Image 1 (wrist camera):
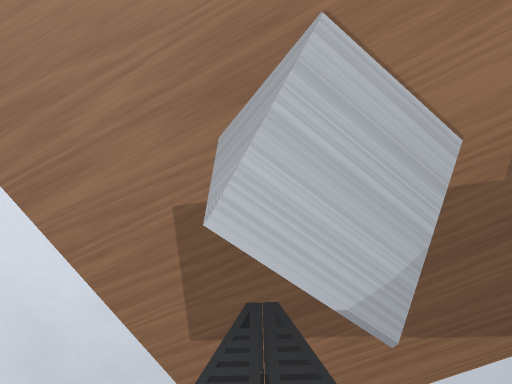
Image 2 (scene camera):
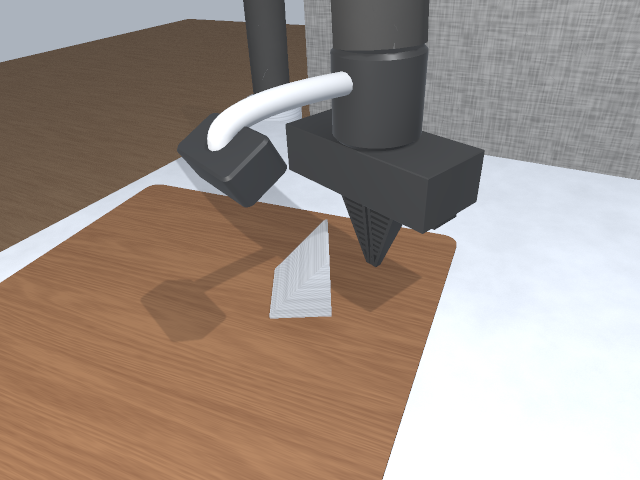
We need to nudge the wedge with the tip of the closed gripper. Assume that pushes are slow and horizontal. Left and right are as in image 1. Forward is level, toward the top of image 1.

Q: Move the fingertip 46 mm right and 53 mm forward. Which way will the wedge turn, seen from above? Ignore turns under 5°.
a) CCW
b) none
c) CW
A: a
